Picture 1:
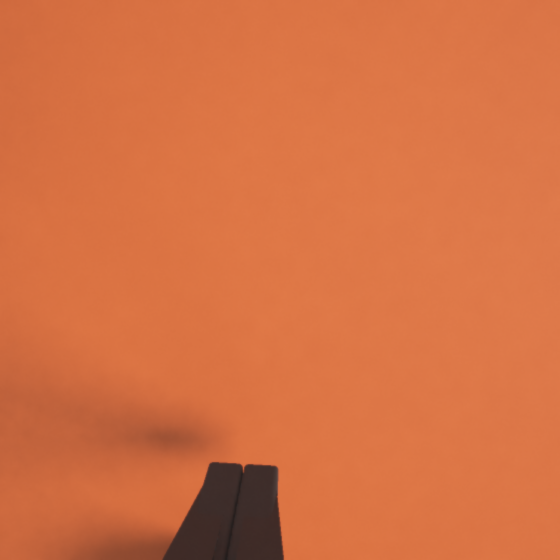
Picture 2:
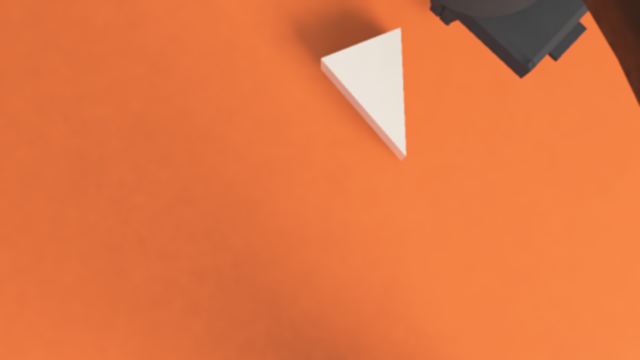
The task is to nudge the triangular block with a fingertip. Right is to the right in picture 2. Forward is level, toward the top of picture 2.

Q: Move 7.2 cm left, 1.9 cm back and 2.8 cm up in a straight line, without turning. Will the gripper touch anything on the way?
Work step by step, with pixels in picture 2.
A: Path of the gripper's tip: (444, 11) to (321, 35)
Height above the table: 1.3 cm to 4.1 cm
After 3.0 cm, a finger hits the triangular block at (400, 28).
Answer: Yes
